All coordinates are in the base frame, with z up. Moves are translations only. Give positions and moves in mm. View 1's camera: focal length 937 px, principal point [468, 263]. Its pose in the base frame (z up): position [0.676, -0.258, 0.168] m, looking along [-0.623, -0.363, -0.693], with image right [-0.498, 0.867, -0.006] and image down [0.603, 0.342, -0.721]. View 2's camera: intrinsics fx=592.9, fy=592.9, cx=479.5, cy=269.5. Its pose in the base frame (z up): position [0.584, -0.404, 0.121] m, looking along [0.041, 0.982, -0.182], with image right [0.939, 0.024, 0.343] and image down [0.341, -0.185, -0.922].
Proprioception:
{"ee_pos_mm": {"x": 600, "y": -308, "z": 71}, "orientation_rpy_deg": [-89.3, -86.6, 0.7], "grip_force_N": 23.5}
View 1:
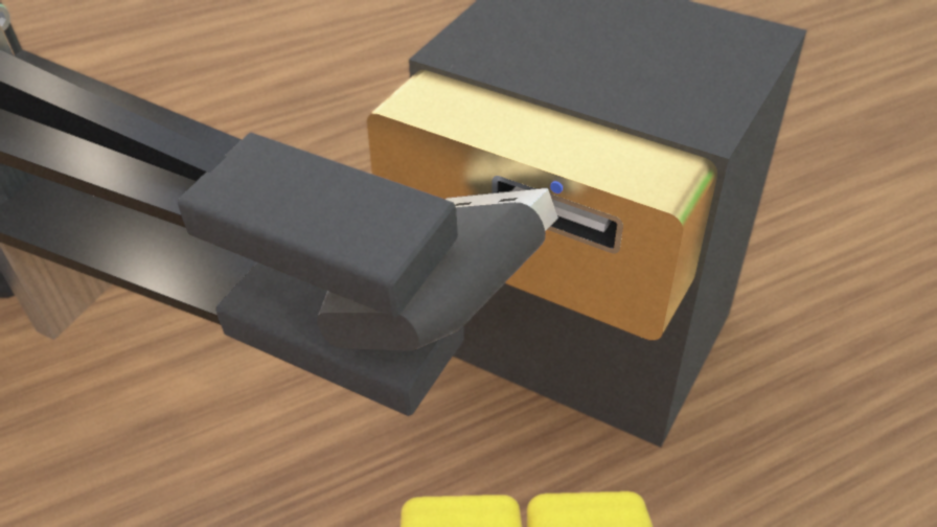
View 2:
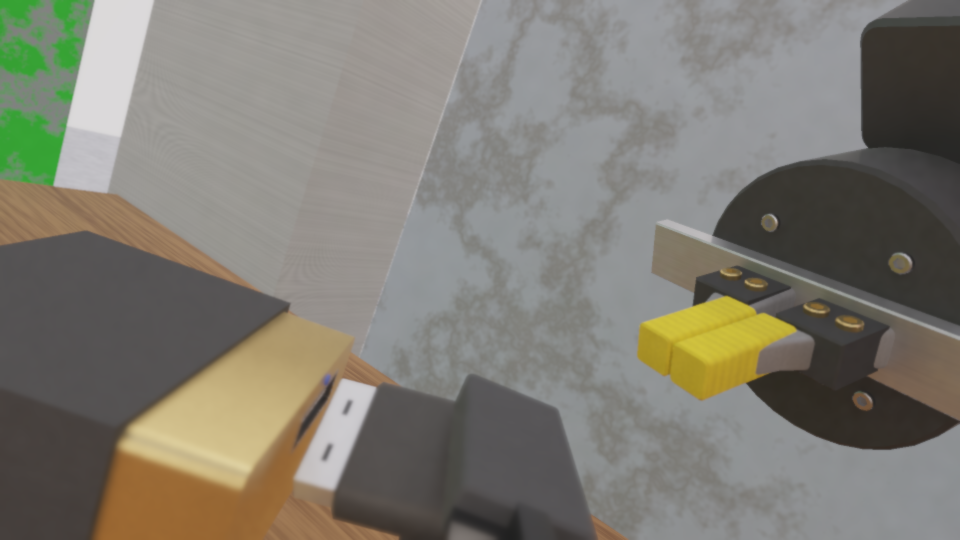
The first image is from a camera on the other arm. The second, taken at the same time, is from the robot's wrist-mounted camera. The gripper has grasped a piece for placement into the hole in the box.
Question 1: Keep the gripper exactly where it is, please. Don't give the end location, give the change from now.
{"x": 0, "y": 0, "z": 0}
